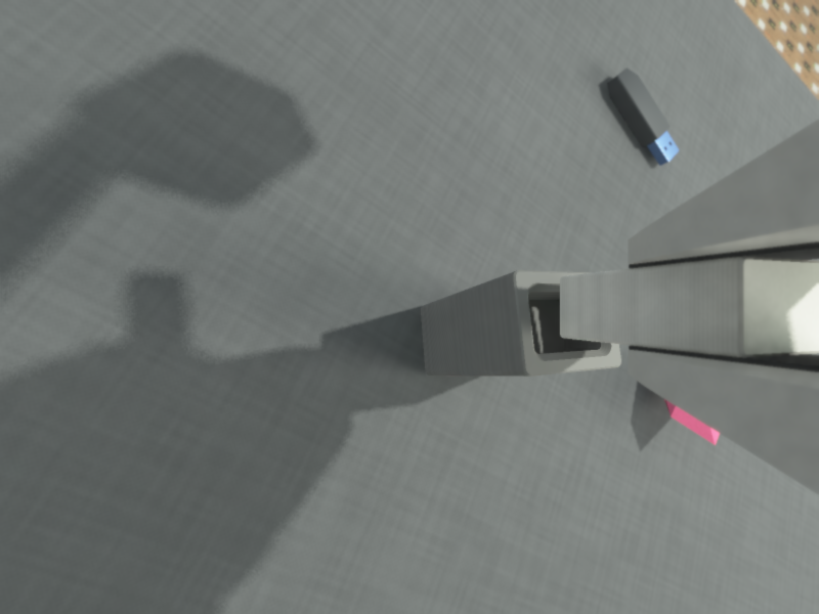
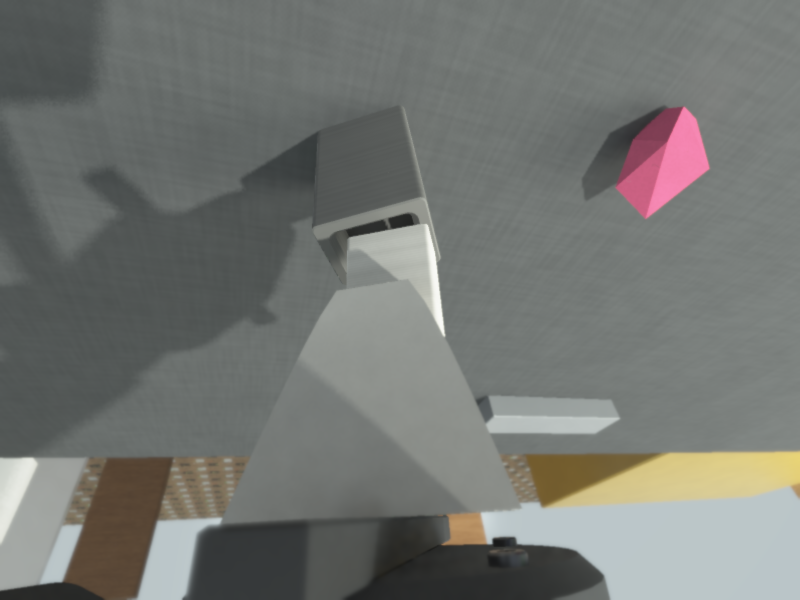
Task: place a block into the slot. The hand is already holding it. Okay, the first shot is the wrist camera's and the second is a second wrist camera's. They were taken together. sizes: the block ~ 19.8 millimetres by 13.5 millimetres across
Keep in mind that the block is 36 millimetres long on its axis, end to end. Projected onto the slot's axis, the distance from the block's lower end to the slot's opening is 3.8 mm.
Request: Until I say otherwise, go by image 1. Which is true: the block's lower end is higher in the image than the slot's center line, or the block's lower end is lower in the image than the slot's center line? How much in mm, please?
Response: Higher, 2.1 mm
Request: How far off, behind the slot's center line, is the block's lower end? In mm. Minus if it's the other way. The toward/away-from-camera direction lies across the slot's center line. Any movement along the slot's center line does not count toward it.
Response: 4.1
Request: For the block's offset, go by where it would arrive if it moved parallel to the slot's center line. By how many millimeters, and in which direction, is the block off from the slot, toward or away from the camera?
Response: 4.1 mm away from the camera
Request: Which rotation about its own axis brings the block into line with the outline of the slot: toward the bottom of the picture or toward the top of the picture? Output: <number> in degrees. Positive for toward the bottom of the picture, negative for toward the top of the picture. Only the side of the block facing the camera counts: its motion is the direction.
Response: 1.1
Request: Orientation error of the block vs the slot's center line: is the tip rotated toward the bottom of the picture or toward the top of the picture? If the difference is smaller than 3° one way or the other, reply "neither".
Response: Up
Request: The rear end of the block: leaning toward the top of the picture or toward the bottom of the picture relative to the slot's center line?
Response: Down
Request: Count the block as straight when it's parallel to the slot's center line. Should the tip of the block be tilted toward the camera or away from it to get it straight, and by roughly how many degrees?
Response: Toward the camera, 6.3°
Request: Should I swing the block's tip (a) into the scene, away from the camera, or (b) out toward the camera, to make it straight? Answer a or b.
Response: b
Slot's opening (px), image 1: [571, 320]
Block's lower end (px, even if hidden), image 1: [595, 307]
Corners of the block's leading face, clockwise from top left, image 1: [560, 278], [627, 279], [627, 334], [560, 335]
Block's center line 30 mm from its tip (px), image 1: [742, 307]
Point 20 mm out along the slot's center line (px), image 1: [654, 307]
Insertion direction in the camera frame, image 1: [-0.39, 0.15, 0.91]
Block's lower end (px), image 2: [392, 246]
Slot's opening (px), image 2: [380, 246]
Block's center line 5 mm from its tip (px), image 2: [393, 262]
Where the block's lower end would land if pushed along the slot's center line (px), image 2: [391, 236]
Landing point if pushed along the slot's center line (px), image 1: [581, 309]
